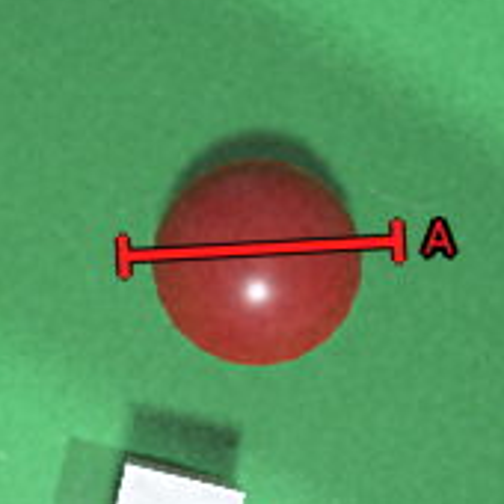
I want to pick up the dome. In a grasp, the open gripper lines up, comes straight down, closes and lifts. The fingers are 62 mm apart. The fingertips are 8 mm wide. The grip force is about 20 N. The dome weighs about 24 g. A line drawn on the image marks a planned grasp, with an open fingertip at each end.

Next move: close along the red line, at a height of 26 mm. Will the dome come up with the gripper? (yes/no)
no
